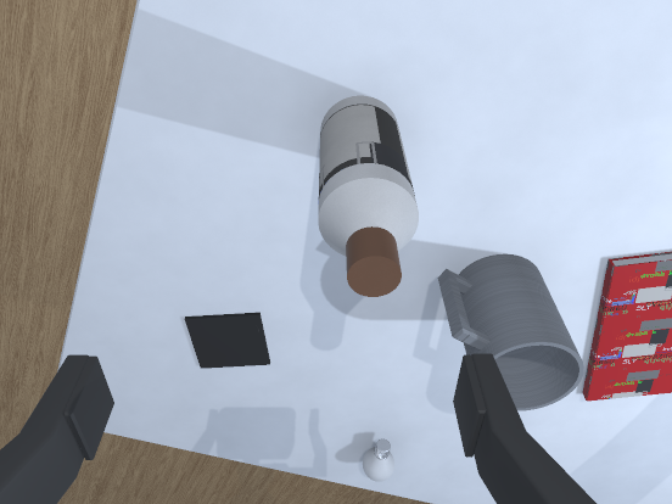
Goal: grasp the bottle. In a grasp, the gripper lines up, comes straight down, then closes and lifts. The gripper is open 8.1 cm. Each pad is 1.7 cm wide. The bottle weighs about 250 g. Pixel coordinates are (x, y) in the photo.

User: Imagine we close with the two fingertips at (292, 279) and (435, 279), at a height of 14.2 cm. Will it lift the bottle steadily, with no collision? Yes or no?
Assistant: No
